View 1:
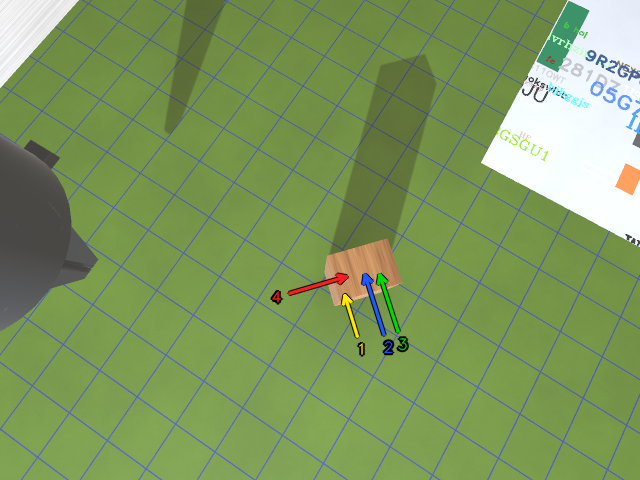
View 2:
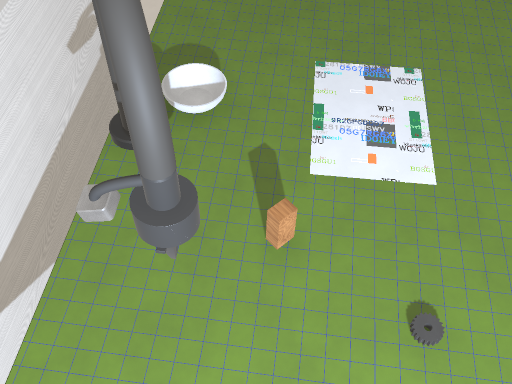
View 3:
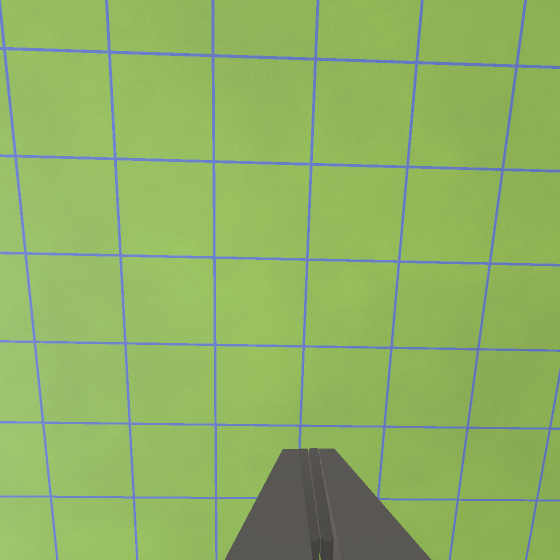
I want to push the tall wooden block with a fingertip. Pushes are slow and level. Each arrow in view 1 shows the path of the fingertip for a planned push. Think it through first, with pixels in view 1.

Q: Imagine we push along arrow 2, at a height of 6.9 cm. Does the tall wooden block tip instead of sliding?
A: Center of mass: [357, 276]
Path: [383, 334] to [365, 275]
The push is 6.9 cm up, and the edge of the base is 1.3 cm past the center of mass.
Tipping takes table friction over about 0.2, and most tables have more.
Answer: Yes.
